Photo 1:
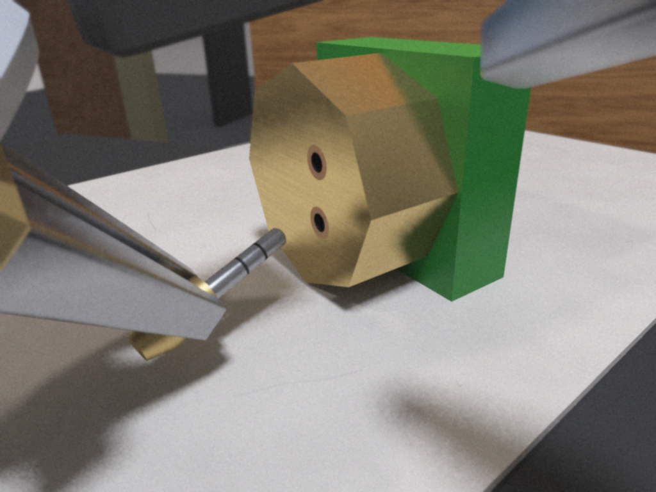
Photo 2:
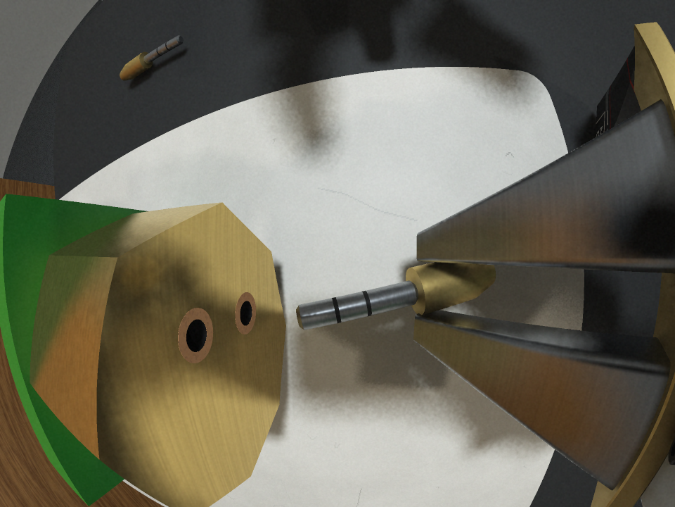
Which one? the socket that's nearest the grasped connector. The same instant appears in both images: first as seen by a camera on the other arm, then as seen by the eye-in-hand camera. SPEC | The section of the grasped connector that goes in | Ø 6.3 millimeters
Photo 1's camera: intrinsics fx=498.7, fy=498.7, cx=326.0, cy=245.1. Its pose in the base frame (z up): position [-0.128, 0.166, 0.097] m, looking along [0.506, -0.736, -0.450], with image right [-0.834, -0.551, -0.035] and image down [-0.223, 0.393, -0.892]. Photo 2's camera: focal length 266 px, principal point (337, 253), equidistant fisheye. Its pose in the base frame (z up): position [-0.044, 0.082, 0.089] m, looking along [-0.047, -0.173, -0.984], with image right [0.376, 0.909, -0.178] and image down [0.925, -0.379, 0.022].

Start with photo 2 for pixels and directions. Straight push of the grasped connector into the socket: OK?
No. Swing the grasped connector's rear end 15.1° down in the image and 12.4° toward the camera, pivoting on its tip. Then push it straight in.
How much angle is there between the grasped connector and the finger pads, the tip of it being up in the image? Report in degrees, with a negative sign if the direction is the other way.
-11.2
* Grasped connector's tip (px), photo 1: (281, 234)
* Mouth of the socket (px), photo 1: (319, 222)
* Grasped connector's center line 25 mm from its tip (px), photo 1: (220, 282)
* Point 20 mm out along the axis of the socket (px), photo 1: (265, 239)
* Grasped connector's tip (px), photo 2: (298, 318)
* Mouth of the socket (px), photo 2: (246, 313)
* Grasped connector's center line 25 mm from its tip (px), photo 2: (396, 296)
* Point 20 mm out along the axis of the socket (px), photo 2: (320, 319)
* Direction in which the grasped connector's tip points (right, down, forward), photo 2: [-0.98, 0.20, -0.10]
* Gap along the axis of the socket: 14.4 mm
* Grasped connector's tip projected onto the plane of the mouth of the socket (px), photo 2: (246, 313)
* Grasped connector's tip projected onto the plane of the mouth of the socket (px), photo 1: (319, 222)
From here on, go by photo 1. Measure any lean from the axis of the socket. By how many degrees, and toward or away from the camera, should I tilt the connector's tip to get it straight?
2.7 degrees, toward the camera.
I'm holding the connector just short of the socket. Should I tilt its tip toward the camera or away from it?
Toward the camera.
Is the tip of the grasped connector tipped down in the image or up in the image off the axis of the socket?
Up
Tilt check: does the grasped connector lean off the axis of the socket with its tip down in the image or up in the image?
Up
